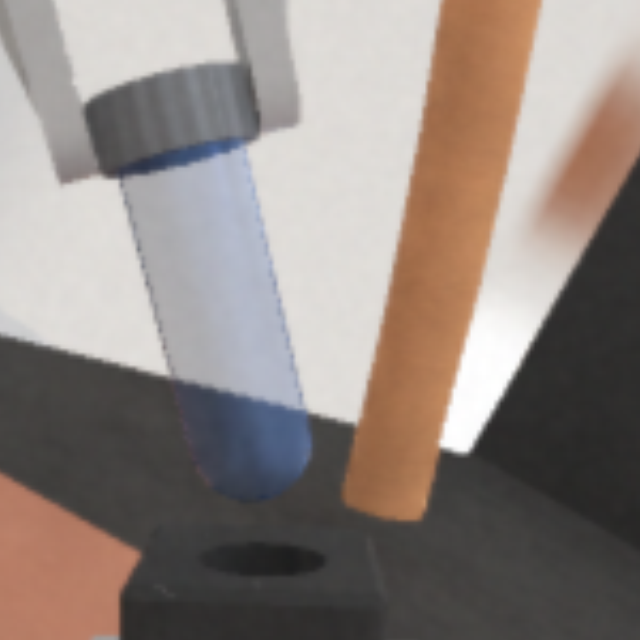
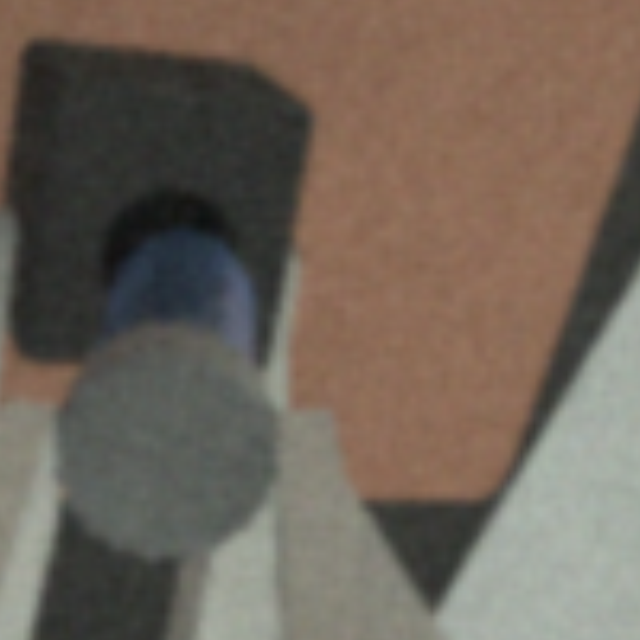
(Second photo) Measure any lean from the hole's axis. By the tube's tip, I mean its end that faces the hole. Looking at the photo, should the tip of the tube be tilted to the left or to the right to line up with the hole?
To the left.
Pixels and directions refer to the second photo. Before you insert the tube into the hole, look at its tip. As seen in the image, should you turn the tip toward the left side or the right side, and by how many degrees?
The left side, 15 degrees
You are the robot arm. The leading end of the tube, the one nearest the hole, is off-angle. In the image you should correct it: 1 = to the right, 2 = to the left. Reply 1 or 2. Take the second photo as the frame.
2
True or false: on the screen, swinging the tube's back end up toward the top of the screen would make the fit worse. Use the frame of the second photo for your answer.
True
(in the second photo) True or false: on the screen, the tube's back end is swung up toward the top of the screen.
True
